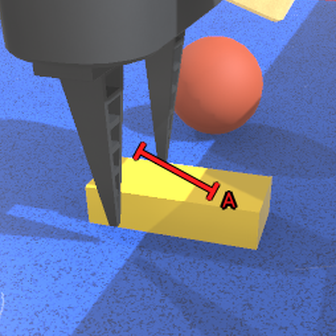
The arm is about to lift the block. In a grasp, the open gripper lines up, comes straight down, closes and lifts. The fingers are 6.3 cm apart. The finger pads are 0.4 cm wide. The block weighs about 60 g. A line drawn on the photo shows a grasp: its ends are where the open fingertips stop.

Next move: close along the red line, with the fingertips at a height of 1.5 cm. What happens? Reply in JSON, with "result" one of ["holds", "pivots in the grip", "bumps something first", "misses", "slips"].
{"result": "bumps something first"}
